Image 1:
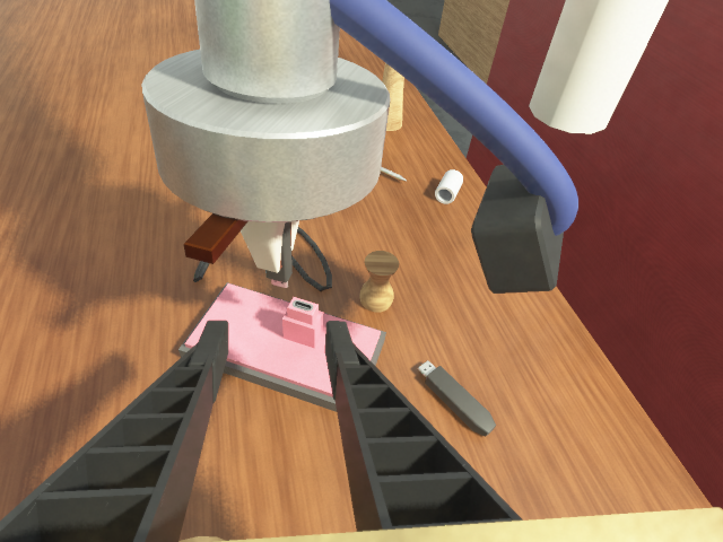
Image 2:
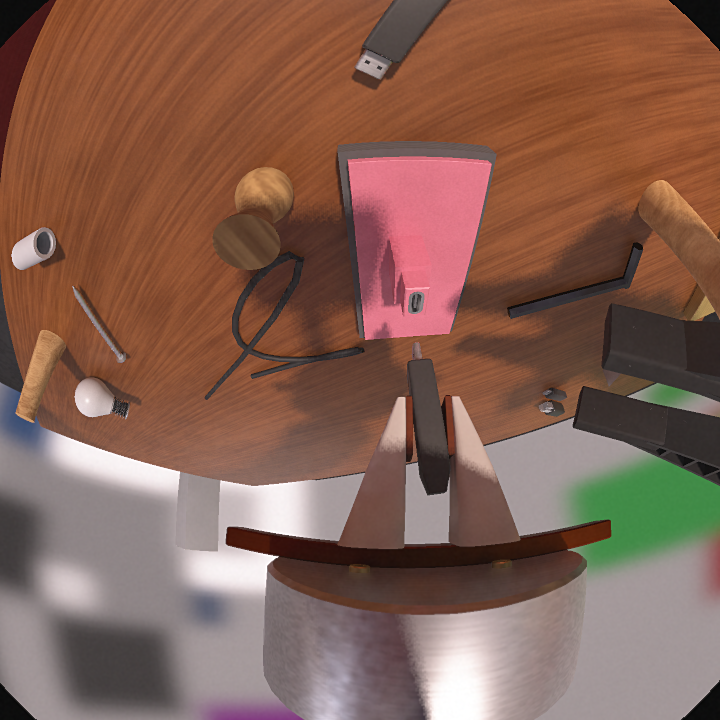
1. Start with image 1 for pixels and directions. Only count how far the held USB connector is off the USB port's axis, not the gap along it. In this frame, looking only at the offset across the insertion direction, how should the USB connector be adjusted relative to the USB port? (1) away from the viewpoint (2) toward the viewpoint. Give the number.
2
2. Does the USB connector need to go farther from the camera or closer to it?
Closer to the camera, by 6 mm.
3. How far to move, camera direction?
6 mm toward the camera.
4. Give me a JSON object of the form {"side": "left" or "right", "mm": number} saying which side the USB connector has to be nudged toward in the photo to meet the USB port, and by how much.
{"side": "right", "mm": 10}
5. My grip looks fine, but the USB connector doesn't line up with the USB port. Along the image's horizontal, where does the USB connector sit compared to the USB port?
To the left of it.
